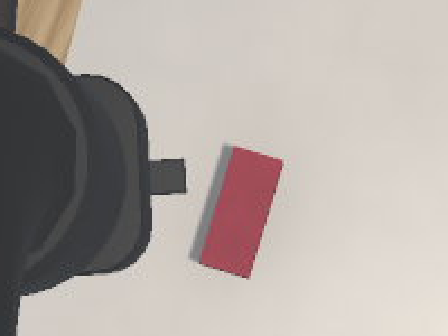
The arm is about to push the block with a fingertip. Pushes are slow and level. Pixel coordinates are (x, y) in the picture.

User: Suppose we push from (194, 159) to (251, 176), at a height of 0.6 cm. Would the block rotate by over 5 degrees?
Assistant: Yes
